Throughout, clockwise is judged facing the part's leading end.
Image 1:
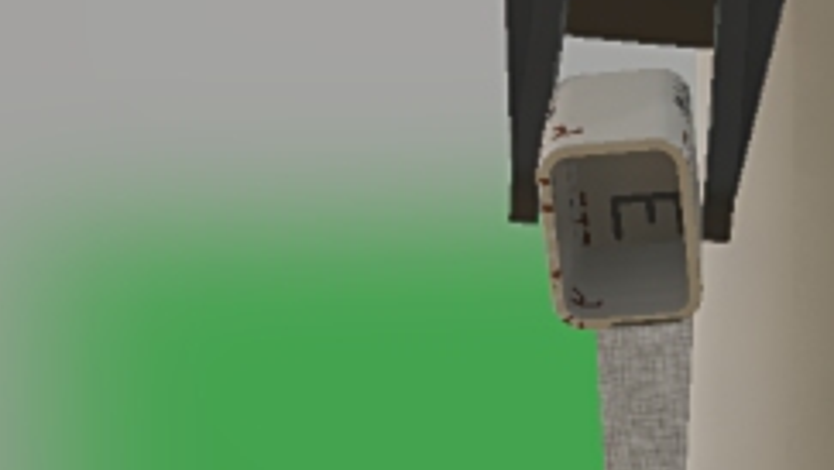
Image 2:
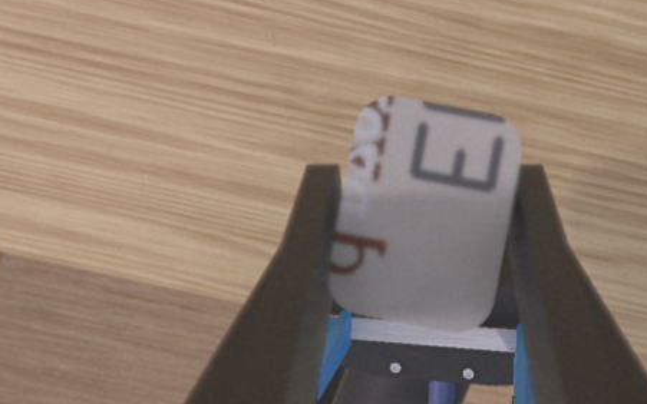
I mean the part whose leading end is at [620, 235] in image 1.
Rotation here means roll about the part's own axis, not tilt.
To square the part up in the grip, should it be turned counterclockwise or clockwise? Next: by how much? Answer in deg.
11° clockwise

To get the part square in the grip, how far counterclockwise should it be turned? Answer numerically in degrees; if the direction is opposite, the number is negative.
-11
